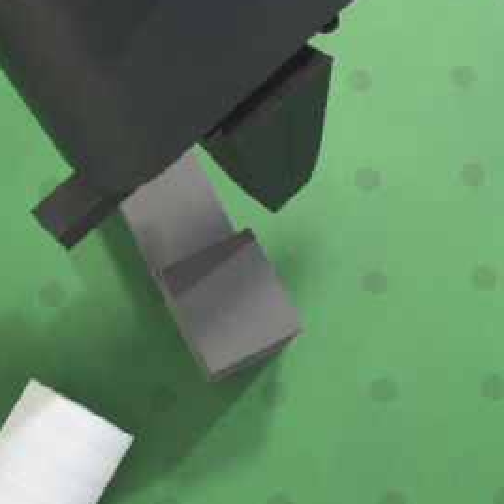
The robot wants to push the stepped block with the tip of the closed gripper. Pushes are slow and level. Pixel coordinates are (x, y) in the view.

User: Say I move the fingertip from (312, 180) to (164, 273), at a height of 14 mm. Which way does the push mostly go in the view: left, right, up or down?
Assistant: left

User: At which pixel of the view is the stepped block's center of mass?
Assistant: (206, 275)

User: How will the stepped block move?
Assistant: It slides, and turns counterclockwise by about 50° (seen from above).
